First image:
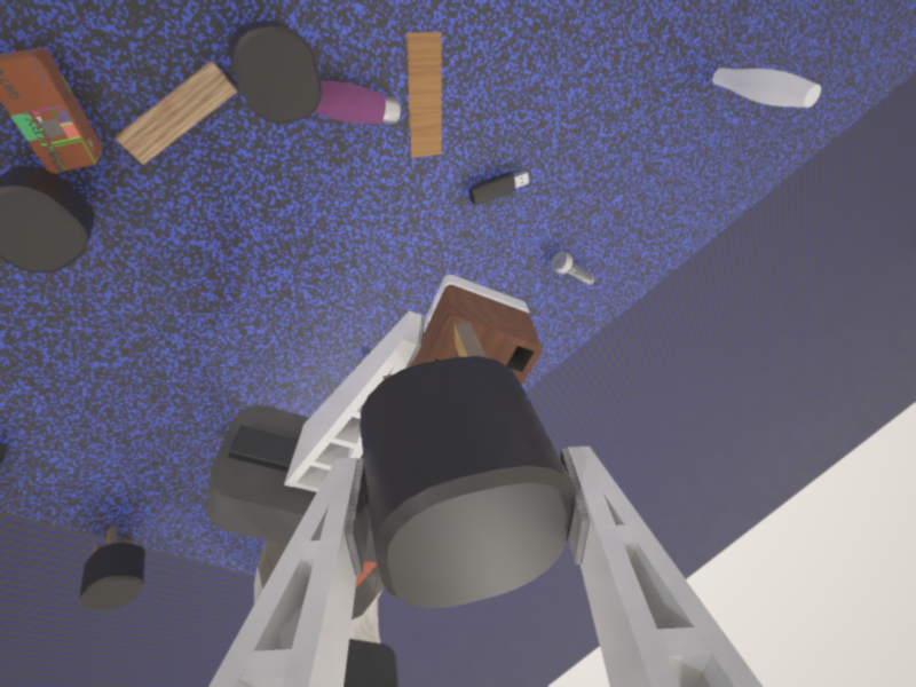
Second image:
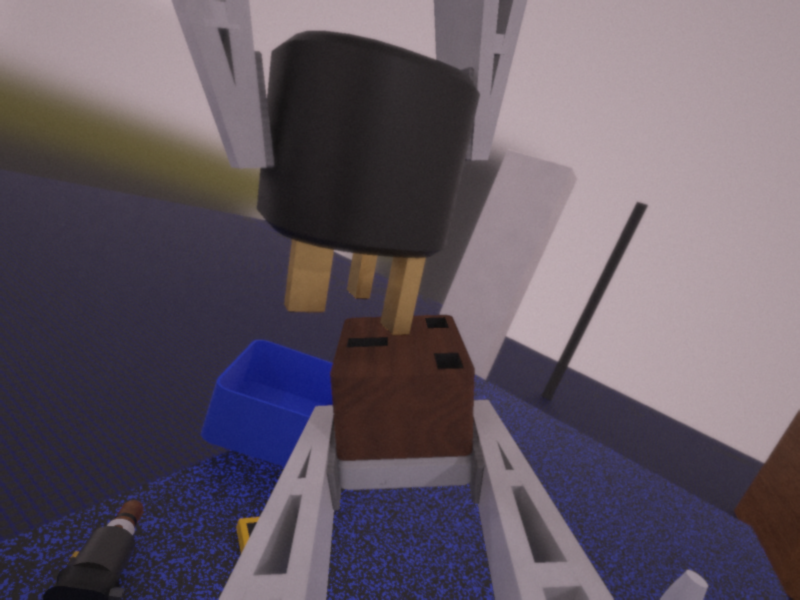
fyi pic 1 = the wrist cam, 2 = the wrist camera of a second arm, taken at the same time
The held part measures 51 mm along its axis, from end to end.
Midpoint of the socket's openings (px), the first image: (472, 379)
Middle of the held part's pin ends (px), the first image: (427, 372)
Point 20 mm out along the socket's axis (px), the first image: (477, 427)
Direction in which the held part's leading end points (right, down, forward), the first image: [-0.24, -0.59, 0.77]
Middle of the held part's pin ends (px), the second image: (336, 310)
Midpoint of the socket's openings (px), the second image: (400, 340)
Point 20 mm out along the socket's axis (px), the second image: (398, 254)
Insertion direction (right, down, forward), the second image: [0.02, 0.95, 0.30]
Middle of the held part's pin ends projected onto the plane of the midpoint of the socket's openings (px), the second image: (338, 339)
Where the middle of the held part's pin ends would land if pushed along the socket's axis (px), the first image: (427, 357)

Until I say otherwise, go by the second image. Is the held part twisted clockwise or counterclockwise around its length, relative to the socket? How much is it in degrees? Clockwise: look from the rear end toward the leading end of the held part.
25° counterclockwise

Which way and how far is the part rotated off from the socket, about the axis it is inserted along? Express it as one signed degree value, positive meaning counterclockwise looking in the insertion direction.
+25°

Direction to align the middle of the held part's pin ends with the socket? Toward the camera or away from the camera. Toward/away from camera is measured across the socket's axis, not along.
Toward

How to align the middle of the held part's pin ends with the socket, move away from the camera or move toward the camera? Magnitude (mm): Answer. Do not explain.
3.1 mm toward

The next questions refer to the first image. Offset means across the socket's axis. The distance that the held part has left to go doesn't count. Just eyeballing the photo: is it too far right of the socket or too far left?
It's too far left.

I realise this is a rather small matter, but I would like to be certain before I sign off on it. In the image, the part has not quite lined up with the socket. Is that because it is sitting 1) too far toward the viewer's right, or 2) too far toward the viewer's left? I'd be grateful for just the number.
2

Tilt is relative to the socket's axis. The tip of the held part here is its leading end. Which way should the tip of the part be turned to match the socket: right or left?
Right

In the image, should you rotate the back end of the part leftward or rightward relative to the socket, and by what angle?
Leftward, 11°
